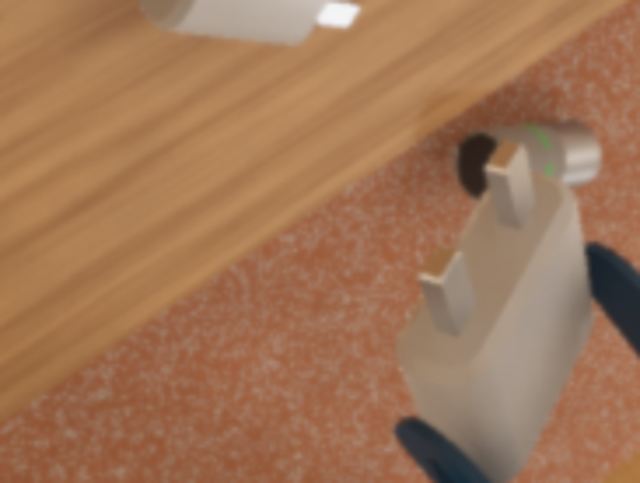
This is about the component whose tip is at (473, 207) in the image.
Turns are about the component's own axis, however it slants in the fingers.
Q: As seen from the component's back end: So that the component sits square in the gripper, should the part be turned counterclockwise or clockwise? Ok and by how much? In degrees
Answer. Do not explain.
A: 18° counterclockwise

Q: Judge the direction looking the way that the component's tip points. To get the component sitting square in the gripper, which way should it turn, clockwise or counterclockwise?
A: Counterclockwise

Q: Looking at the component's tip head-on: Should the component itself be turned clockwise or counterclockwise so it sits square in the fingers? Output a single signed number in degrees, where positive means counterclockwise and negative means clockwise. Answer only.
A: -18

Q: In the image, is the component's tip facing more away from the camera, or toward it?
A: Toward
